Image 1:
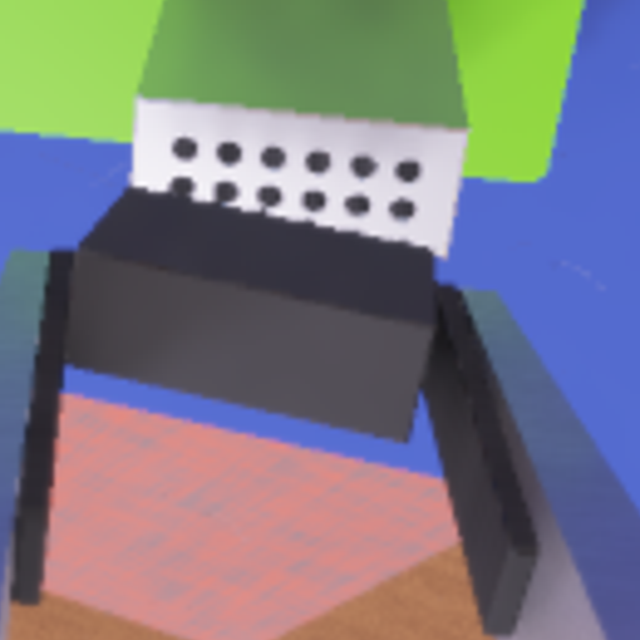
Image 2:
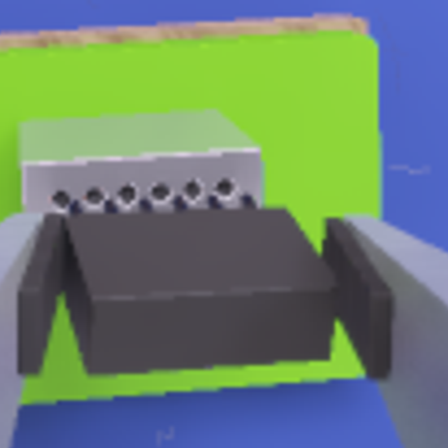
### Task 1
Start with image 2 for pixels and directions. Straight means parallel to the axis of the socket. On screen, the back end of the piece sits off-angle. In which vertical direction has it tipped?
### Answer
Down
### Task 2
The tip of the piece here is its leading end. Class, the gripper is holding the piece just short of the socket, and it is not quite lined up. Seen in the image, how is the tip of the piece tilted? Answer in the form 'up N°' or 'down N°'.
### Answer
up 14°
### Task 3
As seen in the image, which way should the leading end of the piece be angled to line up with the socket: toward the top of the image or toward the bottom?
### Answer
bottom
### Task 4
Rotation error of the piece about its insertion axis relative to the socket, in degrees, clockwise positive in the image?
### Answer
+4
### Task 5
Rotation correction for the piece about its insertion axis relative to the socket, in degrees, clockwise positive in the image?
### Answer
-4
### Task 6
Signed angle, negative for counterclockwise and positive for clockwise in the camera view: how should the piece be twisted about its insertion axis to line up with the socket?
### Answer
-4°
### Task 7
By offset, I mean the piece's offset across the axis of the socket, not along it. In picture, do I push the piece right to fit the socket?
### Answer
No
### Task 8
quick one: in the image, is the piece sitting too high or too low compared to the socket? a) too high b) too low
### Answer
a
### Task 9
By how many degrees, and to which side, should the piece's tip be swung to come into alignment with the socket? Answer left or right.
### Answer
6 degrees, right
